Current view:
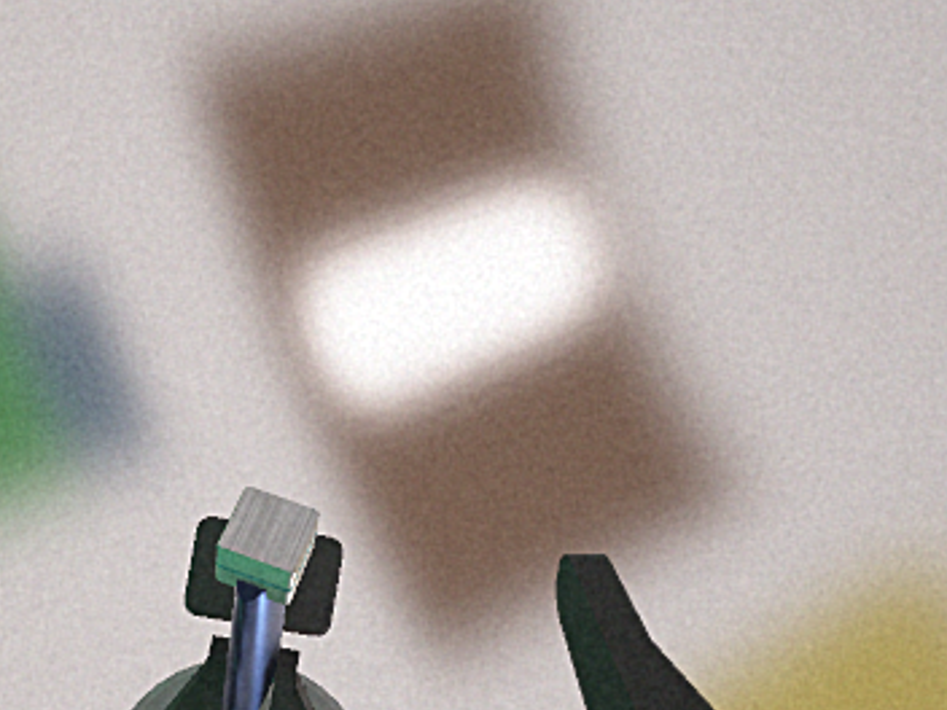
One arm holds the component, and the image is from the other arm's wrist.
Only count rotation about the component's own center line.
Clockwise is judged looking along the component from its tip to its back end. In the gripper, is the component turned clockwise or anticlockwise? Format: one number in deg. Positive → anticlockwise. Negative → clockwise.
-11
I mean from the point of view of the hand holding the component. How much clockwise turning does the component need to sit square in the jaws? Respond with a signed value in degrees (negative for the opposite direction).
+11
